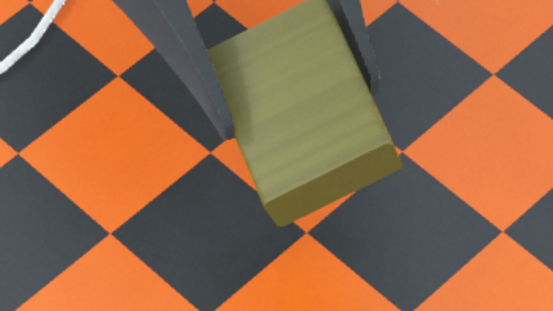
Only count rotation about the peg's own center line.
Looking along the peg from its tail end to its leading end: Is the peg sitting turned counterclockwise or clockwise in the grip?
Clockwise
